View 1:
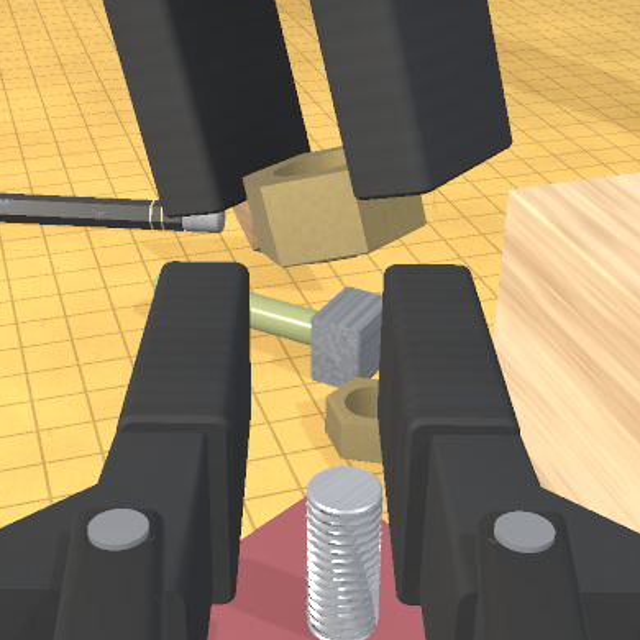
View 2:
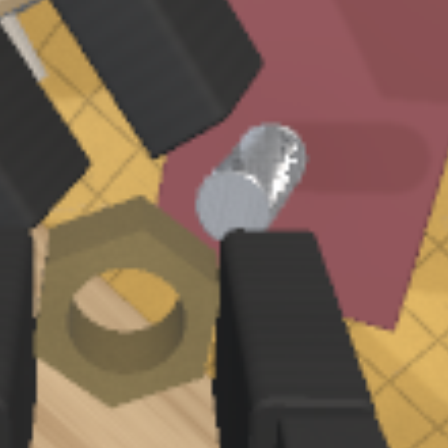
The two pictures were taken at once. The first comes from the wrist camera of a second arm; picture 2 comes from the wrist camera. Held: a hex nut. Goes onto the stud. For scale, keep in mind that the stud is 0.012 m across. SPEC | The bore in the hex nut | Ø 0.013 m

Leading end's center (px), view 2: (125, 282)
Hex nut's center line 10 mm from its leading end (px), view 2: (126, 321)

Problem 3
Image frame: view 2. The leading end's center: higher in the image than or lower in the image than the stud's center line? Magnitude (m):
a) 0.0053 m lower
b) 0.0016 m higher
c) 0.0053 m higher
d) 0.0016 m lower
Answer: c

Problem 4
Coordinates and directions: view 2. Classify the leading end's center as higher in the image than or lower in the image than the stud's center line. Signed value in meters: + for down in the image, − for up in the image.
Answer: -0.0053
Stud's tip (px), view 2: (232, 209)

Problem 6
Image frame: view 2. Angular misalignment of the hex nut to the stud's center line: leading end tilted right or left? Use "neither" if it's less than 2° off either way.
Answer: Left

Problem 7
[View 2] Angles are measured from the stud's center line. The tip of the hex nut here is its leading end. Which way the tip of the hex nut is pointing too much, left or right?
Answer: It points too much to the left.
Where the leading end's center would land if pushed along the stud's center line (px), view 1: (338, 511)
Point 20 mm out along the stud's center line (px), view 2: (197, 255)
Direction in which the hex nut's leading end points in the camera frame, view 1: [0.23, 0.92, 0.33]
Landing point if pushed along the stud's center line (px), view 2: (220, 173)

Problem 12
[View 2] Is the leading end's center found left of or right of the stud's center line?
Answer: Left

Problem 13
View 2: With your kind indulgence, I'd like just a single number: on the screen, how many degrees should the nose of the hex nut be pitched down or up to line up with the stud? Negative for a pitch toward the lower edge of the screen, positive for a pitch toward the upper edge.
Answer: -4°

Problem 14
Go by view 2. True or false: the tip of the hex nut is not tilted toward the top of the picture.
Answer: False
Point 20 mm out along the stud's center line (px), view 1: (347, 377)
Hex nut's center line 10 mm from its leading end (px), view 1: (324, 162)
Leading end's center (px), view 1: (342, 240)
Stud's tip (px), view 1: (344, 487)
